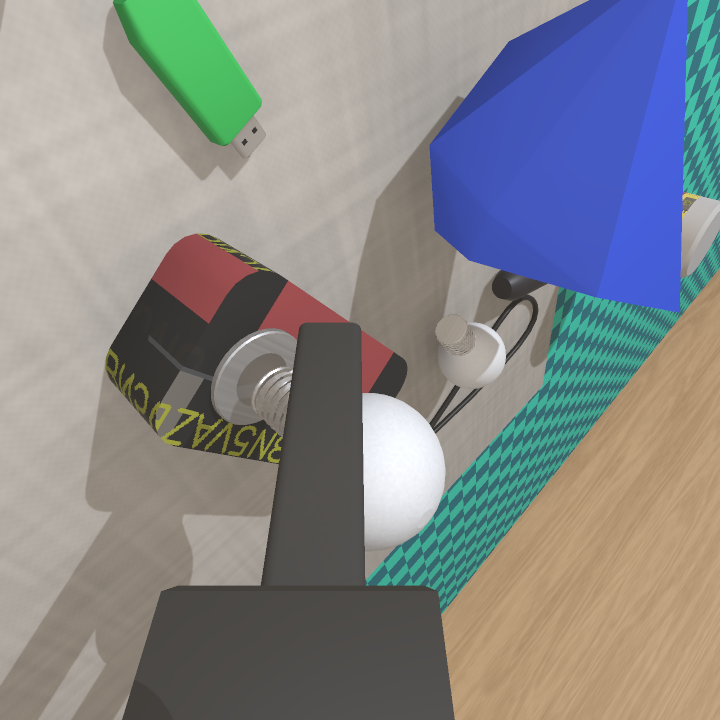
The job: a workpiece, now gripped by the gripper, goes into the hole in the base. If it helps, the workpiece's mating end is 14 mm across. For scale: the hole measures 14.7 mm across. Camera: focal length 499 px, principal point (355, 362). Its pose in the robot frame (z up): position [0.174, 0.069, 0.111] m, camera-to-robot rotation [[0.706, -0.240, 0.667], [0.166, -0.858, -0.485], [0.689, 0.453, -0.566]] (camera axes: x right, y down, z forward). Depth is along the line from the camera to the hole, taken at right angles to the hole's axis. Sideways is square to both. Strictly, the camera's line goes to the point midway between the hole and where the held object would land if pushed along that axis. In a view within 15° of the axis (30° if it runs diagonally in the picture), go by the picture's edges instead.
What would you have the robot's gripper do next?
It's lined up and straight, so slide it straight in.

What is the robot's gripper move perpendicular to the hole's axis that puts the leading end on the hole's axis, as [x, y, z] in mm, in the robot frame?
[0.1, 0.0, 0.0]

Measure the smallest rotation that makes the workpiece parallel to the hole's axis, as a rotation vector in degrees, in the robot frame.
[-1, 1, 0]

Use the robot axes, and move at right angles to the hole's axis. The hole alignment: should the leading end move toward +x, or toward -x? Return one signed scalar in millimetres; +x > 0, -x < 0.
0

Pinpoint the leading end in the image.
(274, 390)

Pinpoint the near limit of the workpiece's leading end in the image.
(259, 378)

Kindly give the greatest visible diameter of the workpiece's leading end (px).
57

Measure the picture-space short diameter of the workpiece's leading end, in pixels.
36

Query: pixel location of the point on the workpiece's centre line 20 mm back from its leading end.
(329, 436)

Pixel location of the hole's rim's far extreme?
(277, 392)

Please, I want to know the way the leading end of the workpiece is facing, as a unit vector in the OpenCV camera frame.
[-0.68, -0.47, 0.57]

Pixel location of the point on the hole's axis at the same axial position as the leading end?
(275, 390)

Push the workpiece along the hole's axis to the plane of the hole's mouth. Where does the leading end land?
(262, 380)
